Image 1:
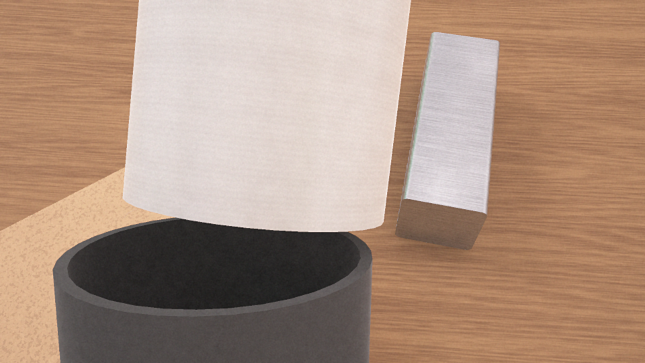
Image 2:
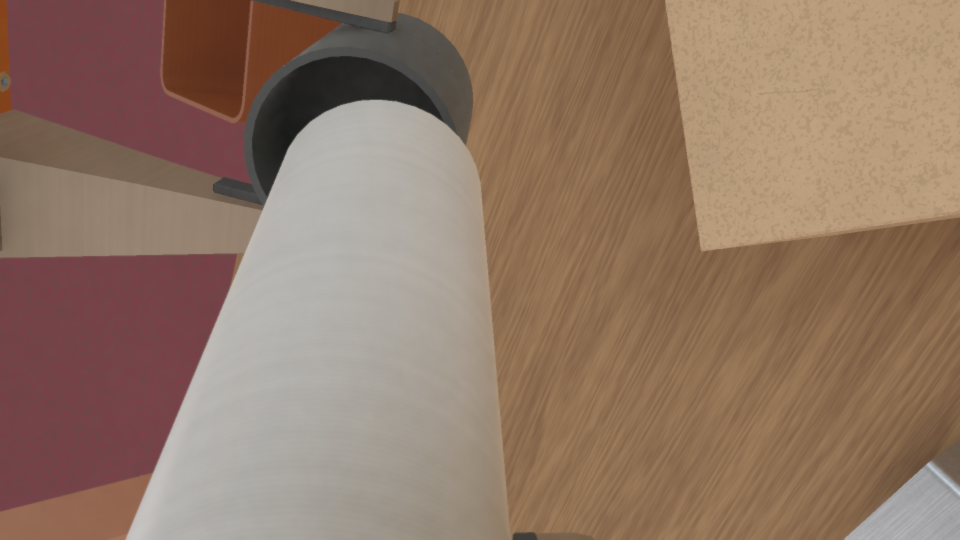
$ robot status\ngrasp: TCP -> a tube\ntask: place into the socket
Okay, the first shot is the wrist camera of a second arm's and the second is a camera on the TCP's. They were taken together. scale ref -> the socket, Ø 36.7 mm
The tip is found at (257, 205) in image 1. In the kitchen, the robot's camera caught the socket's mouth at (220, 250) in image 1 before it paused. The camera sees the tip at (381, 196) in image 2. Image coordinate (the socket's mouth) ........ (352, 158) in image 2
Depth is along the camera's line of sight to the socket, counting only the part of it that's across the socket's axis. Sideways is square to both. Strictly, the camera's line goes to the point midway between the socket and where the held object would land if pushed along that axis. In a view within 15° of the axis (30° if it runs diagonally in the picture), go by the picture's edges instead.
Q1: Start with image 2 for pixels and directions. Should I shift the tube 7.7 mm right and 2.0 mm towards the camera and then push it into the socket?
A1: Not yet. That move goes the wrong way. Swing the tube's rear end 7° left and 4° towards the camera, pivoting on its tip. Move the tube 7.7 mm left and 2.0 mm towards the camera. Then push it straight in.
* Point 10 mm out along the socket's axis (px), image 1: (219, 176)
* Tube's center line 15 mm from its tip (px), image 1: (267, 100)
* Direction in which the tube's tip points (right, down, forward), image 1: [-0.11, 0.99, 0.08]
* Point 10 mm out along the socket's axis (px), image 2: (341, 175)
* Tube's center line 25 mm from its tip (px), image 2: (369, 269)
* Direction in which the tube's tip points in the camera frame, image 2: [-0.04, -0.53, 0.85]
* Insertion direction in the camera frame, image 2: [0.04, -0.42, 0.91]
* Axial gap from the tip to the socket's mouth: 4.5 mm
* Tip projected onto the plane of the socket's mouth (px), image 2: (384, 187)
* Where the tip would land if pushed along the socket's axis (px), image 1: (257, 236)

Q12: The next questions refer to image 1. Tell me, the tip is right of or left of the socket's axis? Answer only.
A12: Right
